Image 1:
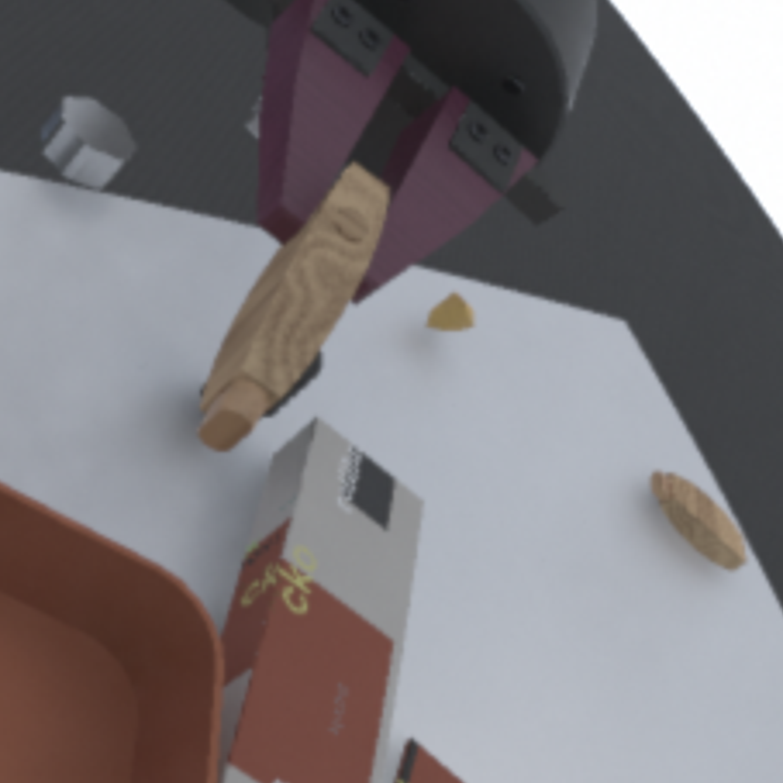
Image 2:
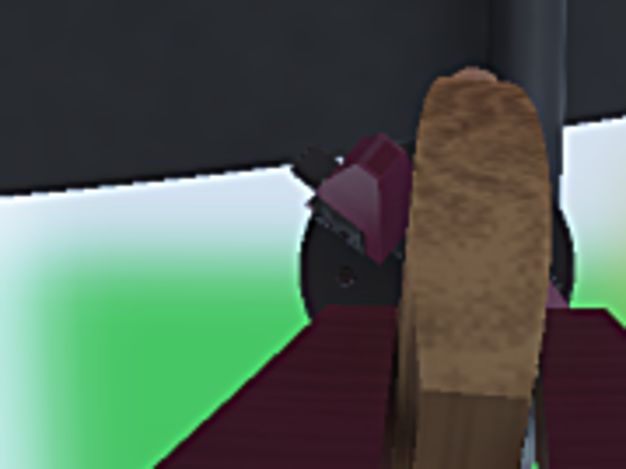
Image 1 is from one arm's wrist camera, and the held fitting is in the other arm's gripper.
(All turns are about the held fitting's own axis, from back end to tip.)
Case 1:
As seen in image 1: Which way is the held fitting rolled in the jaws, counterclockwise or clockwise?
Counterclockwise
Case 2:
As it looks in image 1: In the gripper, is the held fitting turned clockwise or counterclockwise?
Counterclockwise
